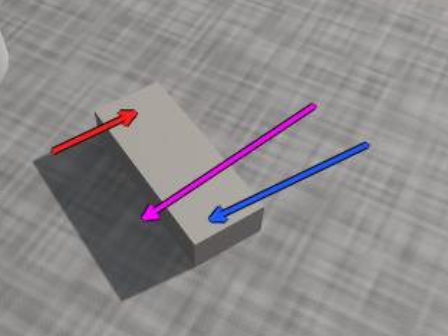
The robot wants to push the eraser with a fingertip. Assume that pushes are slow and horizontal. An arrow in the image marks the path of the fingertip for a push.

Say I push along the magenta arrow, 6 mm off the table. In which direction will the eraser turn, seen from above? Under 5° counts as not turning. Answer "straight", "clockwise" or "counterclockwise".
clockwise

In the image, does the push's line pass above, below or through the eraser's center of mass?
Below it

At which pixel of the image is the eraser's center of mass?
[175, 169]

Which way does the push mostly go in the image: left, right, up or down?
left

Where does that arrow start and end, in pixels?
From [313, 106] to [144, 217]
